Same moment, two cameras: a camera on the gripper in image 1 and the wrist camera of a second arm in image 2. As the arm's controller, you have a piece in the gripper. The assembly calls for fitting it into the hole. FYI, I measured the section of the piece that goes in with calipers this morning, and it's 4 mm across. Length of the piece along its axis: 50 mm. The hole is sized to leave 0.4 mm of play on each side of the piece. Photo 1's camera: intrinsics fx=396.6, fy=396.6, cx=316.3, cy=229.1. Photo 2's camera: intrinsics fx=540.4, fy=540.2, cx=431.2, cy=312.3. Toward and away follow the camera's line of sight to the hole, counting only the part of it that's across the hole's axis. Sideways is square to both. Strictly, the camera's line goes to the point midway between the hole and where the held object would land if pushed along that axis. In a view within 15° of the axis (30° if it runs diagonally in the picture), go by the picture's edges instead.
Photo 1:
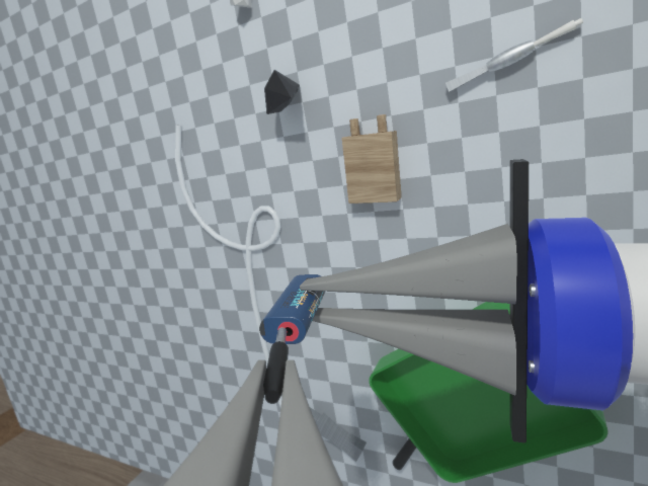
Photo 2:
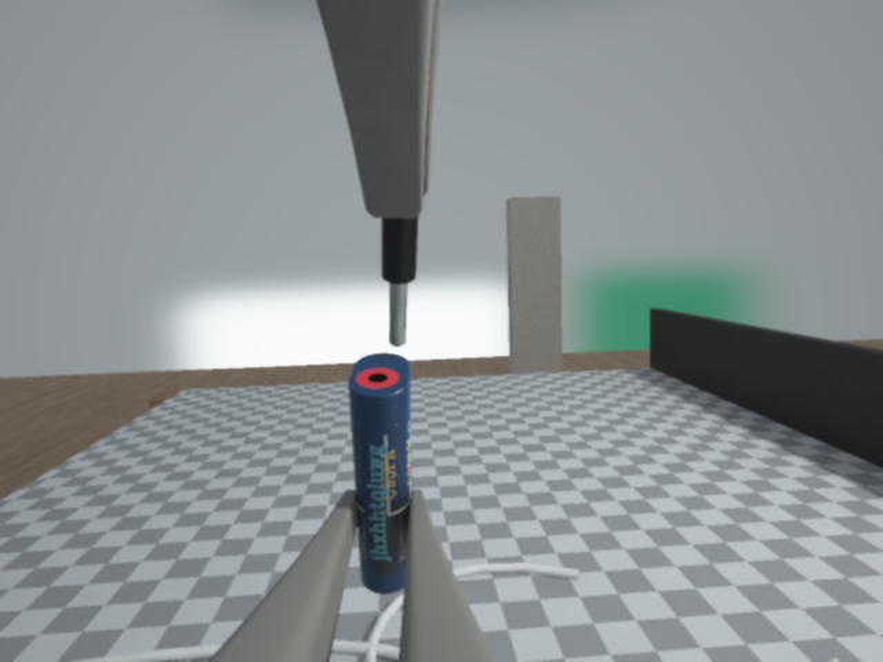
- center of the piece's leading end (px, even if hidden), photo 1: (282, 331)
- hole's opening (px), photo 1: (288, 331)
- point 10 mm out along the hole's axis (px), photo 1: (282, 342)
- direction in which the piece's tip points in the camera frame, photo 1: [-0.02, -0.16, 0.99]
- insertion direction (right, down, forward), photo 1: [0.19, -0.23, 0.95]
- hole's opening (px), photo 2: (377, 378)
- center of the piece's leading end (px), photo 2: (397, 343)
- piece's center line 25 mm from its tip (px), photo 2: (399, 245)
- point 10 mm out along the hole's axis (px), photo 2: (376, 339)
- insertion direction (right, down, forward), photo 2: [0.00, 0.93, 0.36]
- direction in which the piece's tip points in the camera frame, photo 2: [-0.05, 0.83, 0.56]
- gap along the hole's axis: 9.1 mm
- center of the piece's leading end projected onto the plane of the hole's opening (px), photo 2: (398, 378)
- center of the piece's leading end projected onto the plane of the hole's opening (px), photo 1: (287, 322)
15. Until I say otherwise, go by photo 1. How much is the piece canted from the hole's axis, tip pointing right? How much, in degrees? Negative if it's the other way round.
-9
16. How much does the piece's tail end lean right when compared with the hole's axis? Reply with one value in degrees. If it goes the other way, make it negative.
9
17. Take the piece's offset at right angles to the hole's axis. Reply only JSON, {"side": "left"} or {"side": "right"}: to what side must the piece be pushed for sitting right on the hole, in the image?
{"side": "right"}
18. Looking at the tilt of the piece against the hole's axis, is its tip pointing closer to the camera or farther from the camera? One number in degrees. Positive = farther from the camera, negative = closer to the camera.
10
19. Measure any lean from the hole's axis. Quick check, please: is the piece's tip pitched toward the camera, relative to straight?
No
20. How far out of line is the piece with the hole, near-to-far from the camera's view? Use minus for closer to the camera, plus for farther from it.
-4.2 mm
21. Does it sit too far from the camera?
No.
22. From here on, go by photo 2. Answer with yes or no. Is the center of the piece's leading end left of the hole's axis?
no
